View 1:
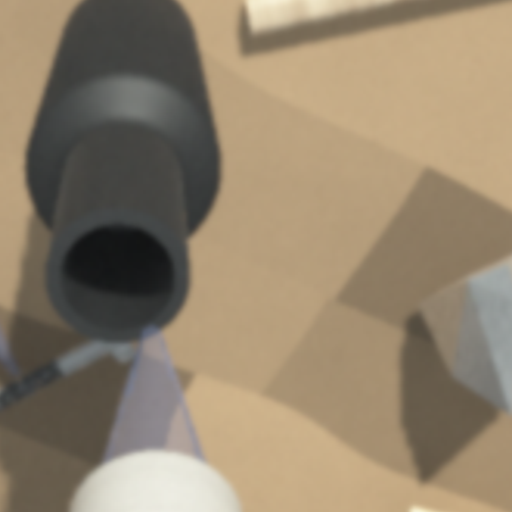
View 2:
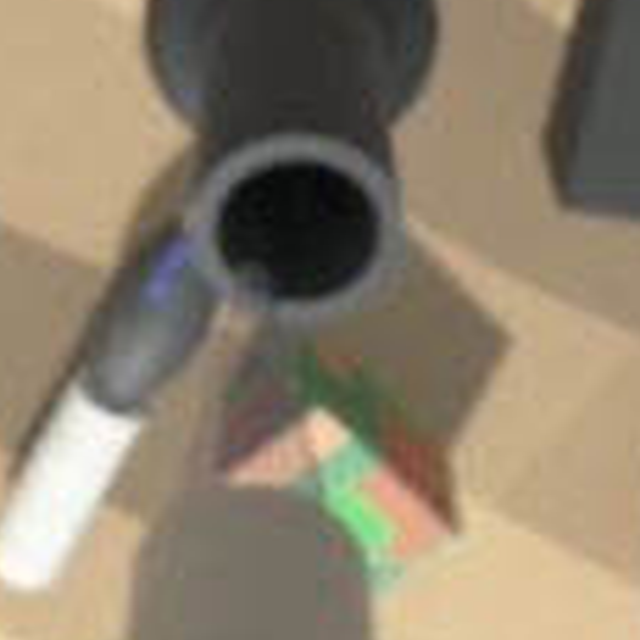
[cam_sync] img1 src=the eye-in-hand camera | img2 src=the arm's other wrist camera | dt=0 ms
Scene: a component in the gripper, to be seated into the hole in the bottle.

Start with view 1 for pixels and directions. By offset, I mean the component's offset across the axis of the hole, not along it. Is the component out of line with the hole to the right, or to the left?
right
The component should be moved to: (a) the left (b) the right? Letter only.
a
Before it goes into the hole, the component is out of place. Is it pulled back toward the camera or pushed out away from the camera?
Pushed out
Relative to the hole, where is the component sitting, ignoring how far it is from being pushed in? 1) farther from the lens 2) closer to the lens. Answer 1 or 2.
1
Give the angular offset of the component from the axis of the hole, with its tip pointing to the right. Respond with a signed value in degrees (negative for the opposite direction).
0.0
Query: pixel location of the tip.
(152, 335)
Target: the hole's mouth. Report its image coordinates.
(117, 278)
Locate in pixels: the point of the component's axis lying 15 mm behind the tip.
(153, 411)
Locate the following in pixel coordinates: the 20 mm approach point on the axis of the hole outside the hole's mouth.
(113, 365)
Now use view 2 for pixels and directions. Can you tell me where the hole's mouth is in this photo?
(297, 231)
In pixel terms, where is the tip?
(252, 277)
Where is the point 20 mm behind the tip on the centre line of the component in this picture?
(251, 451)
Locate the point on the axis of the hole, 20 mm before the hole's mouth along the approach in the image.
(302, 385)
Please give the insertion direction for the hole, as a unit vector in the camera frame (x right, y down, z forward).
[-0.01, -0.38, 0.93]
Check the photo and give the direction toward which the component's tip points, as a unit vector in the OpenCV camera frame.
[-0.01, -0.38, 0.93]
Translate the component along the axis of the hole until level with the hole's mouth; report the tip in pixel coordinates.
(253, 204)
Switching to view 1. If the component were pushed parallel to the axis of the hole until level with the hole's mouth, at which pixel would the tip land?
(151, 293)
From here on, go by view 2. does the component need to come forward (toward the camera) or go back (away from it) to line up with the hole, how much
back, 2 mm
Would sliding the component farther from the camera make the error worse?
No
